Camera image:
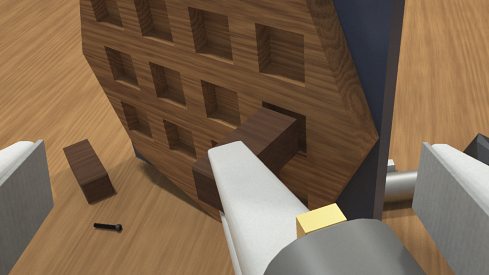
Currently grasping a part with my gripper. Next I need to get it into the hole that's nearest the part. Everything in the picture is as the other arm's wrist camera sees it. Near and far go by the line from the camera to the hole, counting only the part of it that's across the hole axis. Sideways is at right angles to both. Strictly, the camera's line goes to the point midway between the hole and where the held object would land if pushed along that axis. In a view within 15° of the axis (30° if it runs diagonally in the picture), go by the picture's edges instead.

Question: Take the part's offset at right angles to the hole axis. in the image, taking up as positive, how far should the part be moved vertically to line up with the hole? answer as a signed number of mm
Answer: -1.2 mm
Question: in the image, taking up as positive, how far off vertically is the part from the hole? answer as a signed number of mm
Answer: +1.2 mm
